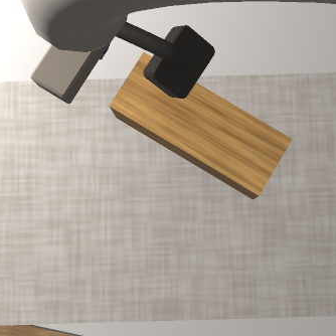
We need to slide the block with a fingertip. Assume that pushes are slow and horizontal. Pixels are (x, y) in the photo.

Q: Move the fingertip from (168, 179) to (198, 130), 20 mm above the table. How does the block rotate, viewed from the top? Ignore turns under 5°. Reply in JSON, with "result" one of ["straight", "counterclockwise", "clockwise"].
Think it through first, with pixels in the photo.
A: In the photo, it goes mostly up.
The center of mass is at (199, 127).
The push's line passes through the center of mass.
Pushing up, through the center of mass, slides it with almost no turn.
Answer: {"result": "straight"}
